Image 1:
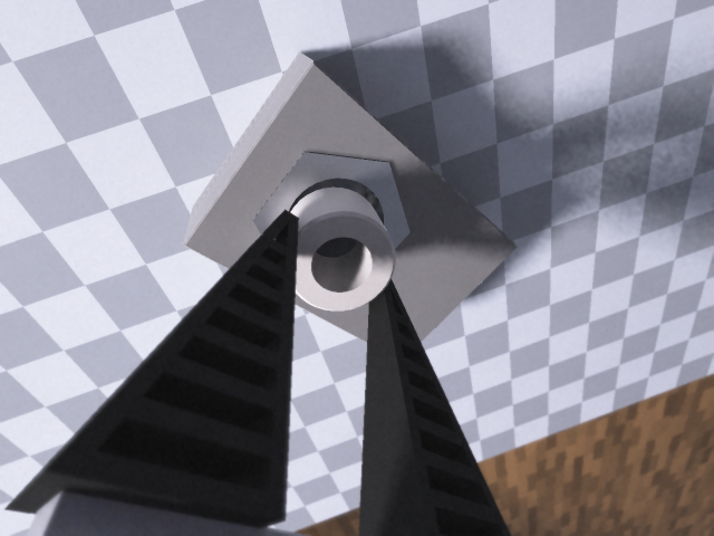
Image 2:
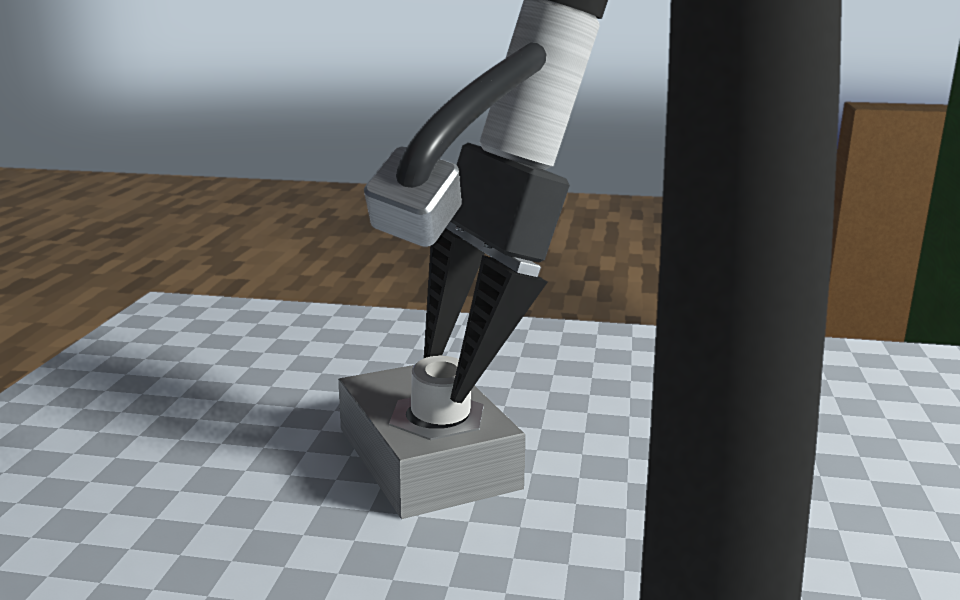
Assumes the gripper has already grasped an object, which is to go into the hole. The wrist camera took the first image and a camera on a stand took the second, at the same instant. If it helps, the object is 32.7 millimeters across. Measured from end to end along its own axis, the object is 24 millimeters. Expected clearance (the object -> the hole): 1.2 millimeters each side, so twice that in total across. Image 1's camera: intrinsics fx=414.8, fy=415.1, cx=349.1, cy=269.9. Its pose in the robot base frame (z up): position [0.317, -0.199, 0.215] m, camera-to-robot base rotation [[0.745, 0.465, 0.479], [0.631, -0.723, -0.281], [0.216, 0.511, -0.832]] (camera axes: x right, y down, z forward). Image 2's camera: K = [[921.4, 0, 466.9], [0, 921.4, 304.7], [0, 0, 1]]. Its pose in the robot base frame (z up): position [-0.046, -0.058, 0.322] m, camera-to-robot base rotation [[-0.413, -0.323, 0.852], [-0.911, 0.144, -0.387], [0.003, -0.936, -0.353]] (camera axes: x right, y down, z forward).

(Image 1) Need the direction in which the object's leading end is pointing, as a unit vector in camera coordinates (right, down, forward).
[-0.14, -0.46, 0.88]
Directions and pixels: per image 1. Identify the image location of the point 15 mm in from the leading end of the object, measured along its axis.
(338, 252)
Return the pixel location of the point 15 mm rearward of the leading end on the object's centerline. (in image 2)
(441, 384)
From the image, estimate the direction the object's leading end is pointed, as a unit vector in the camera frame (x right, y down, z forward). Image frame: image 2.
[-0.04, 0.90, 0.44]
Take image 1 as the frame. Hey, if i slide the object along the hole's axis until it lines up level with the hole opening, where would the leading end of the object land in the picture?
(331, 229)
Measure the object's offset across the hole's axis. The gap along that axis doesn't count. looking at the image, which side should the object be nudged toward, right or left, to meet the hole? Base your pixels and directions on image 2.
left
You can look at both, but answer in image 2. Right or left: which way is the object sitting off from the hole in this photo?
right
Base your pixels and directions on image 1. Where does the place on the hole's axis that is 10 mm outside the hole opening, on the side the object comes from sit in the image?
(341, 239)
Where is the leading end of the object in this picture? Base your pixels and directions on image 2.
(440, 407)
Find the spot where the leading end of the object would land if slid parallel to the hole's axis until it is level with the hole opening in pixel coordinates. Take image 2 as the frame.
(440, 413)
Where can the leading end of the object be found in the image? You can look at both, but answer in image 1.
(333, 233)
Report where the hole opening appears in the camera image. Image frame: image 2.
(437, 413)
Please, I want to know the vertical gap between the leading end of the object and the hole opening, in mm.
3
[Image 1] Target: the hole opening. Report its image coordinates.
(335, 226)
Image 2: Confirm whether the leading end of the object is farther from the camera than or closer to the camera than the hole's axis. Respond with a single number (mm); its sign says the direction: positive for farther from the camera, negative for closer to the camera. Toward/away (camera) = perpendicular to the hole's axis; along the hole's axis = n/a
0
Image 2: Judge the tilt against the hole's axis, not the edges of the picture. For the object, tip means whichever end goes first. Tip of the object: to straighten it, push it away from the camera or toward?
Toward
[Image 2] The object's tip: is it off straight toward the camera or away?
Away, by 6°.
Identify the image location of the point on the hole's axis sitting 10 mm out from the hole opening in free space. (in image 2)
(437, 397)
